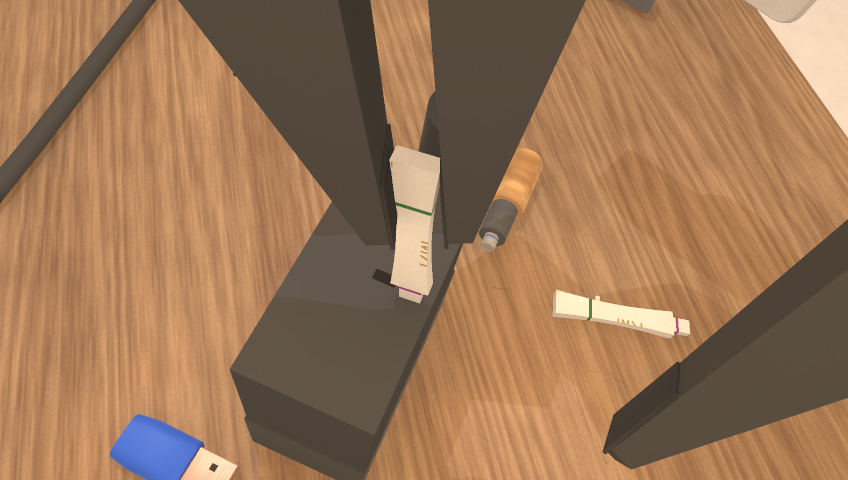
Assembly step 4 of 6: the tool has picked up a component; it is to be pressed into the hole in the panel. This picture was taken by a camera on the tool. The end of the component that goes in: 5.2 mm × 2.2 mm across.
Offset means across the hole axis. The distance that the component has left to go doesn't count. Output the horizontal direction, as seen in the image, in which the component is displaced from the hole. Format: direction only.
right

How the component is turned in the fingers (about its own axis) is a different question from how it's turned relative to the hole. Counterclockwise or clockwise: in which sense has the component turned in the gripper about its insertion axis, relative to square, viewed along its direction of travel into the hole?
Clockwise

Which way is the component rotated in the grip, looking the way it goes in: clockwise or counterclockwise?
clockwise

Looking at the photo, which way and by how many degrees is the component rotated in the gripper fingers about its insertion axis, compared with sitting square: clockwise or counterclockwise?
clockwise, 18°

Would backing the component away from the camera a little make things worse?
No

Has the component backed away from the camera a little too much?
No

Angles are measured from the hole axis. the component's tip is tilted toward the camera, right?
yes

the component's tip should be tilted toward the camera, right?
no

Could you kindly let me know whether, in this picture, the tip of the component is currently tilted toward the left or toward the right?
The tip is tilted toward the right.
